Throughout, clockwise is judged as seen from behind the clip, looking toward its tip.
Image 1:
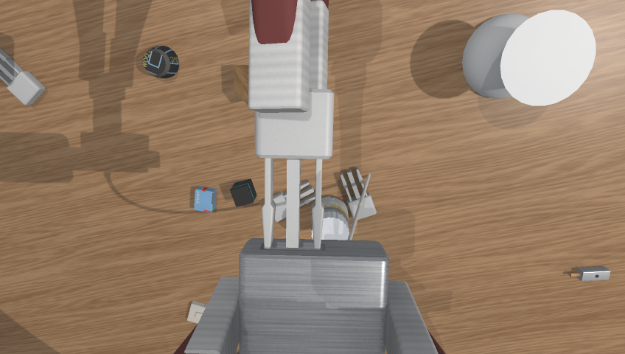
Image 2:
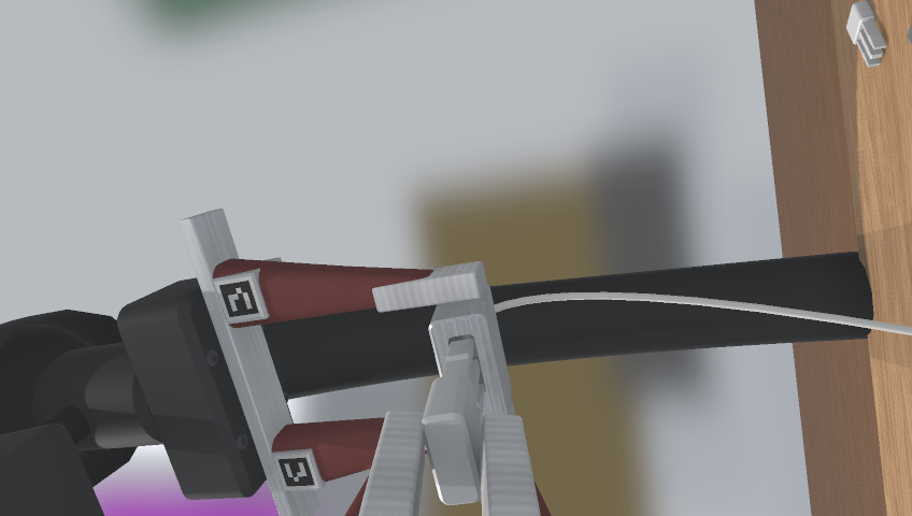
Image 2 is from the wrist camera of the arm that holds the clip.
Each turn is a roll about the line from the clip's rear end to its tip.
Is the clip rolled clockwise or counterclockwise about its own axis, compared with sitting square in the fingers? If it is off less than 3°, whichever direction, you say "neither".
counterclockwise
